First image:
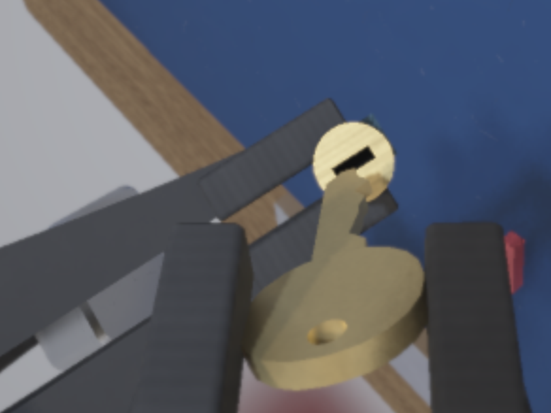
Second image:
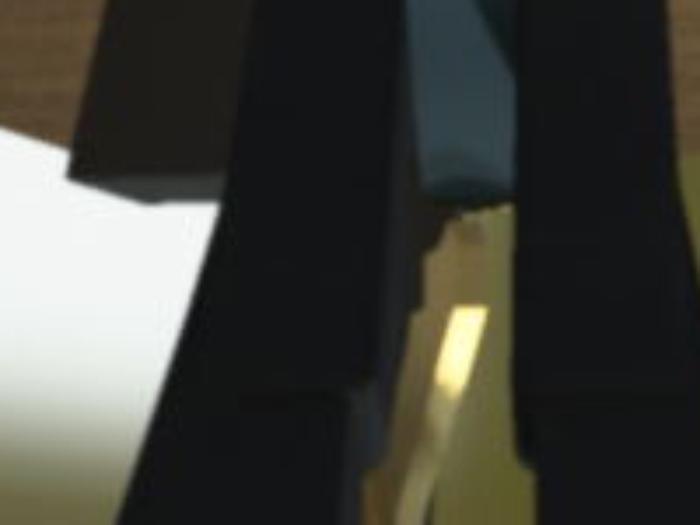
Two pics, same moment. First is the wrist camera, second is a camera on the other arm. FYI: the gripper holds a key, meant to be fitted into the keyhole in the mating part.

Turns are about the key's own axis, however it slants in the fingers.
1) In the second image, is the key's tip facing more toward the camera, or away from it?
Toward
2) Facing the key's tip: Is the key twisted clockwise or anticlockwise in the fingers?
Clockwise
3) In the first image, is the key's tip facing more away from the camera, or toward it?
Away
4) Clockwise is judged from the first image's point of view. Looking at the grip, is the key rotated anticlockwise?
Yes
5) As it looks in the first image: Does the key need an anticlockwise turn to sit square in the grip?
No
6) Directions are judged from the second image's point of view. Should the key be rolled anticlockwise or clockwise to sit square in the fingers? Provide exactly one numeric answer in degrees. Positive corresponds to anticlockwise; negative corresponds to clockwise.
16.0
